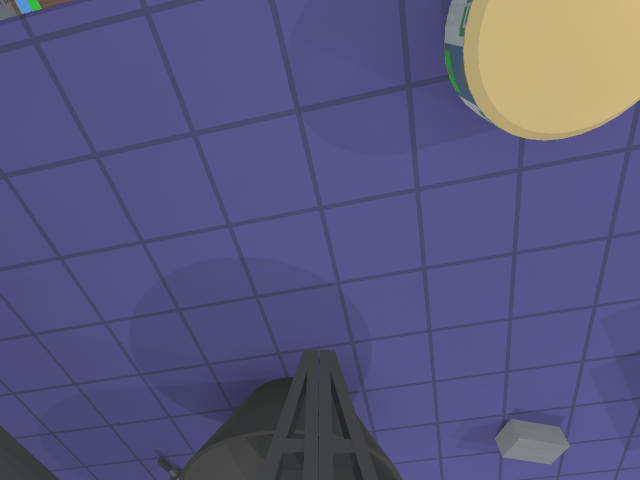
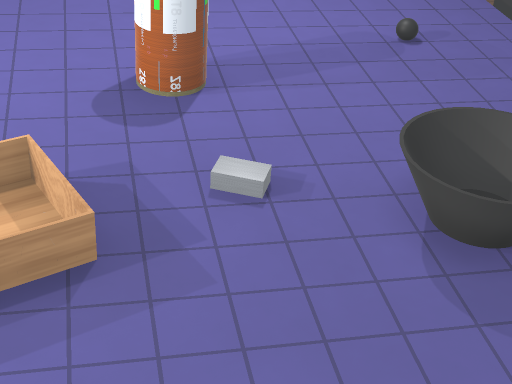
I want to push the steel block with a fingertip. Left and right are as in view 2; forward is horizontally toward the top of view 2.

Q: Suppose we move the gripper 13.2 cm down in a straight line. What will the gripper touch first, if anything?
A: The table
